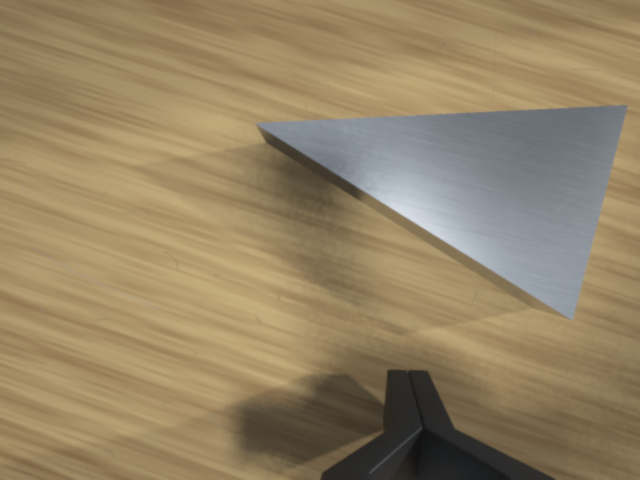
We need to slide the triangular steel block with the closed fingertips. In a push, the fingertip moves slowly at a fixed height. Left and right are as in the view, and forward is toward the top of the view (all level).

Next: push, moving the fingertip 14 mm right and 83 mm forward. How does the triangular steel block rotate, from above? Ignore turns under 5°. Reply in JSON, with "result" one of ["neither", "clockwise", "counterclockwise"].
{"result": "clockwise"}

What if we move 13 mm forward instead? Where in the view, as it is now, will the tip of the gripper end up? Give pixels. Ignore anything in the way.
[404, 357]
